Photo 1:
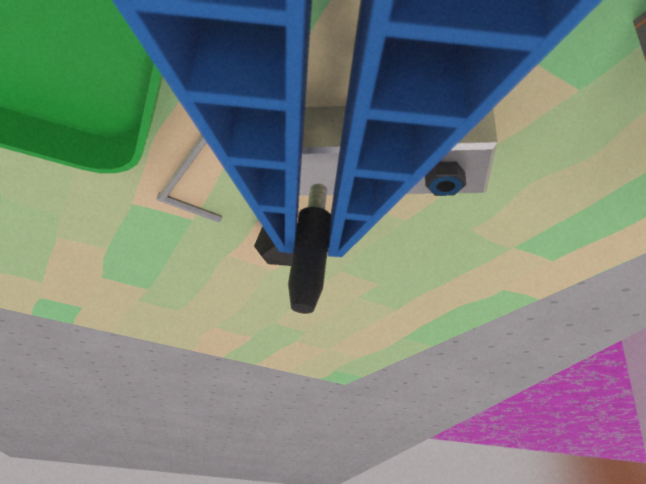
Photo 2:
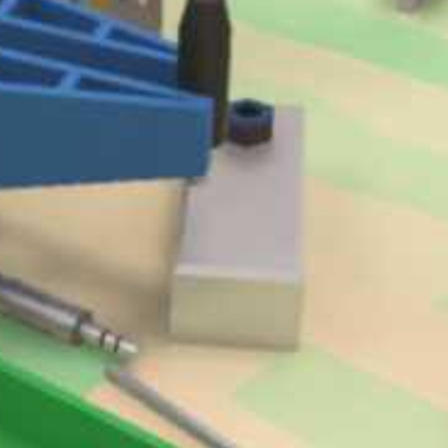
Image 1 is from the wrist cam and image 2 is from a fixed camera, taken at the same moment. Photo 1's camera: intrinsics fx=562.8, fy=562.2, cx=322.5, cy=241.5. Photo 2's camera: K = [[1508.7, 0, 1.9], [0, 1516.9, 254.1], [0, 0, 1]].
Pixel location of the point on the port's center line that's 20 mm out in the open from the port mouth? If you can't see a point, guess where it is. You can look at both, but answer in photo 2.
(253, 30)

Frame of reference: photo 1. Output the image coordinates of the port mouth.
(445, 186)

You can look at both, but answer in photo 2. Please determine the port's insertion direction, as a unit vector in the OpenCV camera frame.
[0.03, 0.82, 0.58]

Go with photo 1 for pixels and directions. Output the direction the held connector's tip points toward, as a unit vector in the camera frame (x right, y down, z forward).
[0.11, -0.86, 0.51]

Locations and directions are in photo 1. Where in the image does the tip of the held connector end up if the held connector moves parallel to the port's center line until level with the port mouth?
(320, 171)

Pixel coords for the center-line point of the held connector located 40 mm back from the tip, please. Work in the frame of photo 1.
(303, 302)

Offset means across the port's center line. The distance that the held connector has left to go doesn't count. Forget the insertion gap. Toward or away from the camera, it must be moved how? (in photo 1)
Away from the camera

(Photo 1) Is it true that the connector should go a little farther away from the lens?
Yes

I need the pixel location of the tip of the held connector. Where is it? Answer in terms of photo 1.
(319, 187)

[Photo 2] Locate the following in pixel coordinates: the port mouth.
(248, 111)

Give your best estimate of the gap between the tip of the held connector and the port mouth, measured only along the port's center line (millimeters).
6.0 mm

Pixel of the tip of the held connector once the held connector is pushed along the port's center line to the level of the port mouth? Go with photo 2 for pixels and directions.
(197, 207)

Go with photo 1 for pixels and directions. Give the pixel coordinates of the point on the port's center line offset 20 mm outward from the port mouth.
(448, 239)

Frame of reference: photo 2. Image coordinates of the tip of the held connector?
(198, 182)

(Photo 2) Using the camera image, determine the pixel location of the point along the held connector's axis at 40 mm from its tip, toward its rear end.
(206, 4)

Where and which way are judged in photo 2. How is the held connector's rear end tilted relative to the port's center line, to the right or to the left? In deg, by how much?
left, 0.6 degrees

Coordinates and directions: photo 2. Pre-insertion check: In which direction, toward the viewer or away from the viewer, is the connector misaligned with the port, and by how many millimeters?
Toward the viewer, 39.9 mm
